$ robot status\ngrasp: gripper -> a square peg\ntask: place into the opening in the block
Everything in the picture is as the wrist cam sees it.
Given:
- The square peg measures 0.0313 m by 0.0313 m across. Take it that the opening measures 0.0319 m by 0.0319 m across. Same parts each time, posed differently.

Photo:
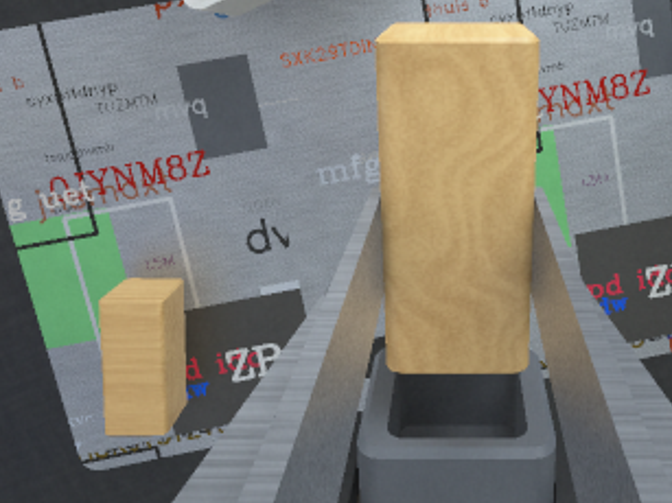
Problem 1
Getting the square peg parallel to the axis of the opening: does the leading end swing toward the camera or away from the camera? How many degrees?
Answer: 0°
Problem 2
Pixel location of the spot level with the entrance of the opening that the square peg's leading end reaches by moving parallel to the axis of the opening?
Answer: (457, 390)
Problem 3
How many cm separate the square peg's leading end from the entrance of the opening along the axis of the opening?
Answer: 1.6 cm

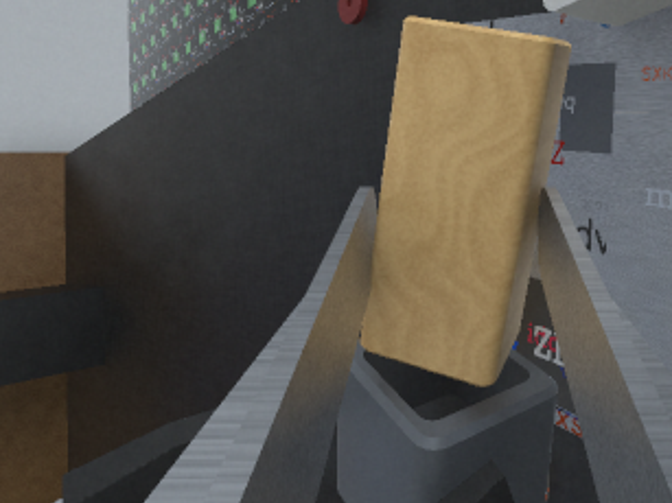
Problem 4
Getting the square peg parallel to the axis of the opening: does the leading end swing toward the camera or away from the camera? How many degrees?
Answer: away, 4°
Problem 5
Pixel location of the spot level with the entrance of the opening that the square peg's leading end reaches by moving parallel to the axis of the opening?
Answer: (441, 378)
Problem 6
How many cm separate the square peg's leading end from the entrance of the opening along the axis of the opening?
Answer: 1.1 cm

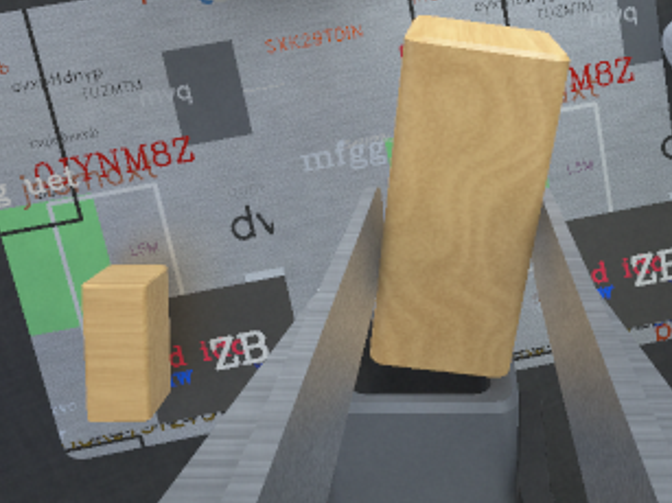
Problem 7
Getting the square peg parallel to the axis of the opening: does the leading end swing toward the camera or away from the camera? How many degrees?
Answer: toward, 4°
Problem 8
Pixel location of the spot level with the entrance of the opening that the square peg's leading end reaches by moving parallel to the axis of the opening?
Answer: (441, 354)
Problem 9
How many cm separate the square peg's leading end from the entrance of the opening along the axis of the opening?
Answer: 0.7 cm

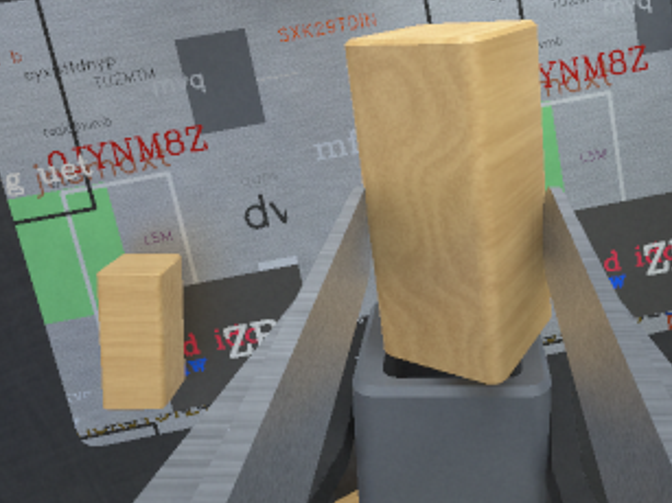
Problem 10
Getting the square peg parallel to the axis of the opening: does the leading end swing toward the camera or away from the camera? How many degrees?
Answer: away, 1°
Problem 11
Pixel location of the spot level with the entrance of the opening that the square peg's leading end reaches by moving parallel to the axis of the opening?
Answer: (470, 345)
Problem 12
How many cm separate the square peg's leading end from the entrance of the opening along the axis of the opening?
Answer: 0.3 cm

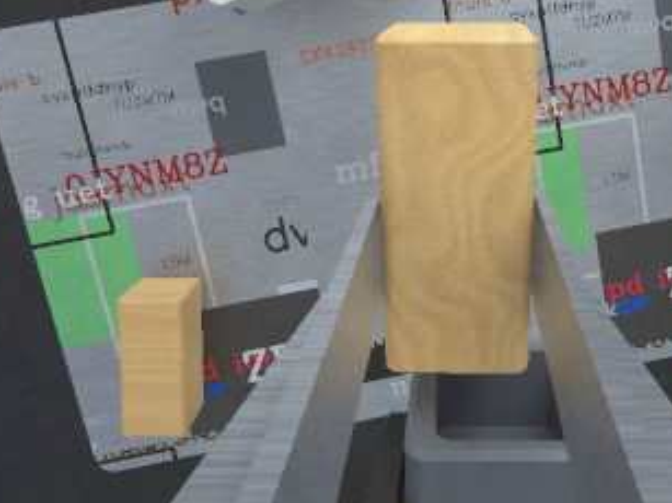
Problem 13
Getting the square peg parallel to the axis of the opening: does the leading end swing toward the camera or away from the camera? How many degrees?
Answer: 0°
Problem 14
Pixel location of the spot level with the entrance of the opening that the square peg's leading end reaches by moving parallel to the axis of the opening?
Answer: (457, 382)
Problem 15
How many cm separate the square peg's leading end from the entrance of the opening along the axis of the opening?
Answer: 1.3 cm

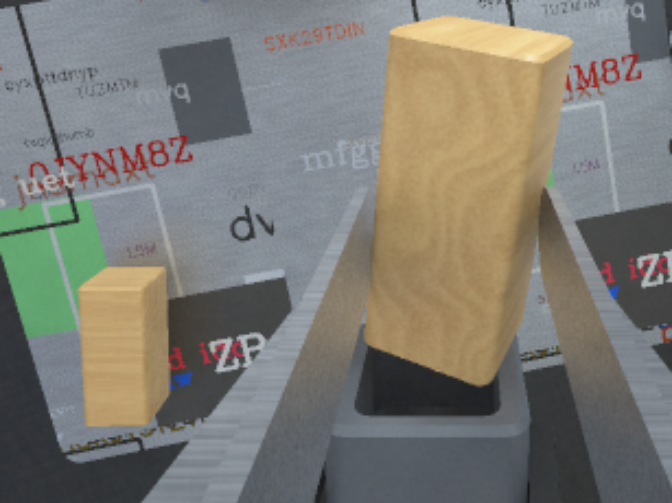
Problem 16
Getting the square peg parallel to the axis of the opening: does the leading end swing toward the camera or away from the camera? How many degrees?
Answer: toward, 4°
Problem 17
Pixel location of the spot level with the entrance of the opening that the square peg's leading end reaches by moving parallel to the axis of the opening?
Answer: (447, 354)
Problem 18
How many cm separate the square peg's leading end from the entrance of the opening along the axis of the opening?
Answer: 0.7 cm
